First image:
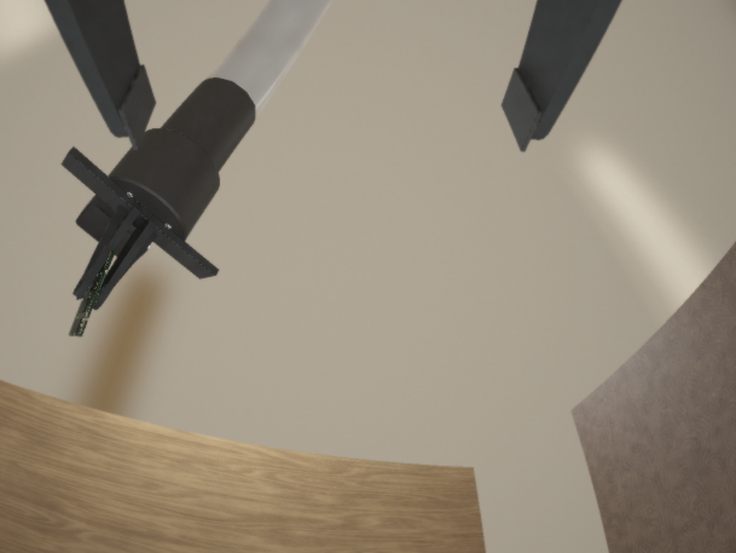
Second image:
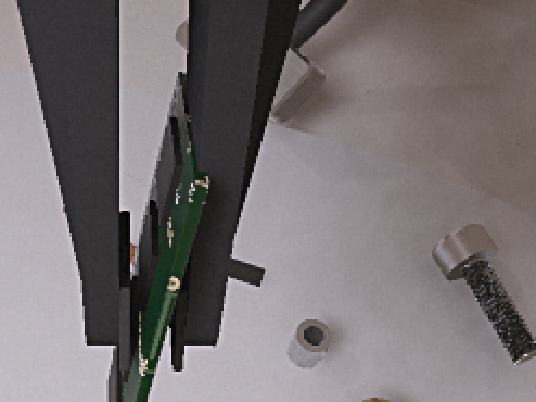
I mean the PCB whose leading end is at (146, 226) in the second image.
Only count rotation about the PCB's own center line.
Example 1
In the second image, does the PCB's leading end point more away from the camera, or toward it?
Away

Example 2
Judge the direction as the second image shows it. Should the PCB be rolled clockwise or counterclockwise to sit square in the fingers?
Counterclockwise

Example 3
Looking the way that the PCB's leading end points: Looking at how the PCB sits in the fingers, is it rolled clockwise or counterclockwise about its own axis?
Clockwise

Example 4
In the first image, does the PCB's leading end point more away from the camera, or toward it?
Toward

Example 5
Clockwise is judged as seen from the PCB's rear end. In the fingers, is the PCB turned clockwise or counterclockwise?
Clockwise
